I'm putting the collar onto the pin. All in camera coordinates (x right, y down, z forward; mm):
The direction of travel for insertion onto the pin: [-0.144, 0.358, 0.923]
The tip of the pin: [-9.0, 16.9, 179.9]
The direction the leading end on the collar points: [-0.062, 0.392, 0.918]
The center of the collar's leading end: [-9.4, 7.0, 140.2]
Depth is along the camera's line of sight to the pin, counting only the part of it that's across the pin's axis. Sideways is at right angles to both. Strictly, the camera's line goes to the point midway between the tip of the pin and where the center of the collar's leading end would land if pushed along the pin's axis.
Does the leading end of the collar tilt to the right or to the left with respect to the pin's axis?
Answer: right

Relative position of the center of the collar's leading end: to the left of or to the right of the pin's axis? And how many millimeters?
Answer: left, 5 mm

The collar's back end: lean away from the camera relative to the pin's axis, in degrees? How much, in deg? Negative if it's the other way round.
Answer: 1

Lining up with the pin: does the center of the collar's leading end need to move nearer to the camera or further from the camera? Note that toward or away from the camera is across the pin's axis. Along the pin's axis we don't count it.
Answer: further
